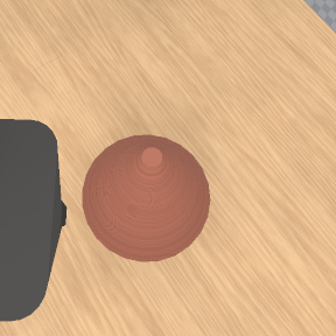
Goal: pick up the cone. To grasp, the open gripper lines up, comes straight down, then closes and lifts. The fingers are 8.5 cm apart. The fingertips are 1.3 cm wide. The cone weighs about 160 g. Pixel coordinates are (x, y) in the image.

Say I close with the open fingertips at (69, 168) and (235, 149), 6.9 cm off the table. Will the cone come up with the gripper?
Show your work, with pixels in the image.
Way in: clear.
The fingers overlap it by 2.0 cm from their tips.
Width at the pads: 2.5 cm
Once gripped, the pads press on it about 25° from head-on.
Weight: about 160 g
Center of mass: (147, 186), 0.5 cm horizontally from the middle of where it's gripped
The pads can hold that.
Answer: Yes
